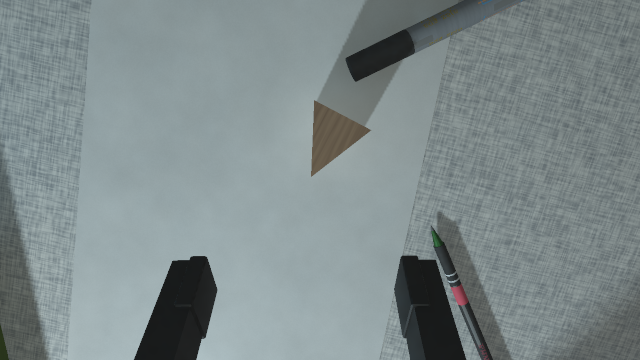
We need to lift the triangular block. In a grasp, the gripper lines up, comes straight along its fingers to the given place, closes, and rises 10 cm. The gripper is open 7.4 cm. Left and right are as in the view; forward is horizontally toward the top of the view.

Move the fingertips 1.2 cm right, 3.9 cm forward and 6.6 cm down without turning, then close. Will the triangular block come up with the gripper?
No

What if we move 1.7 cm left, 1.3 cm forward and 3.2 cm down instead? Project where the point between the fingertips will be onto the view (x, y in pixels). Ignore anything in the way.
(272, 220)

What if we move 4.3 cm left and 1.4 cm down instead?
(208, 260)

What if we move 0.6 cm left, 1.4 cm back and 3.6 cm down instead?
(296, 271)

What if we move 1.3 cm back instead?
(305, 304)
